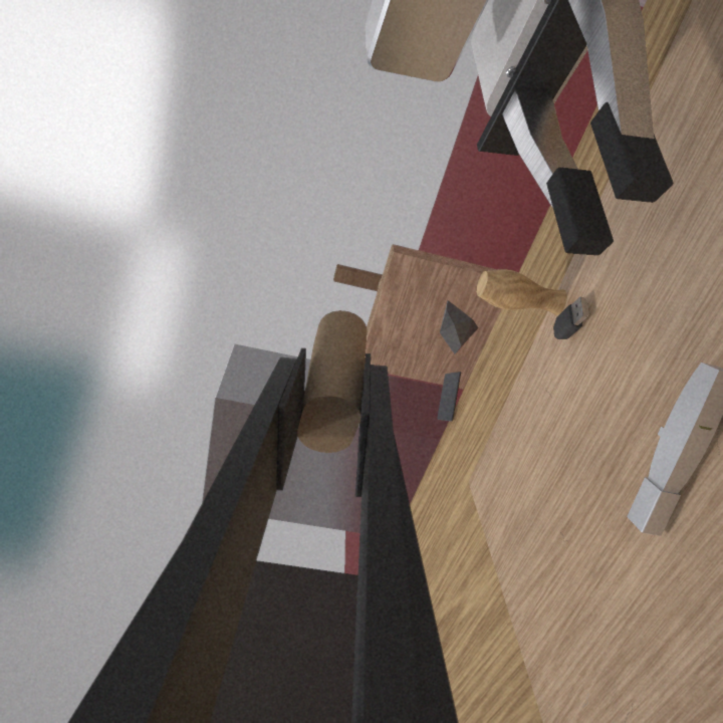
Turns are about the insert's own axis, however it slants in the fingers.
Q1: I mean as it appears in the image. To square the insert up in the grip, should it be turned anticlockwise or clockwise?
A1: Anticlockwise
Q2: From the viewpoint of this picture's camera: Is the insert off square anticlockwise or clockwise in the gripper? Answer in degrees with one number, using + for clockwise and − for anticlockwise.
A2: +10.9
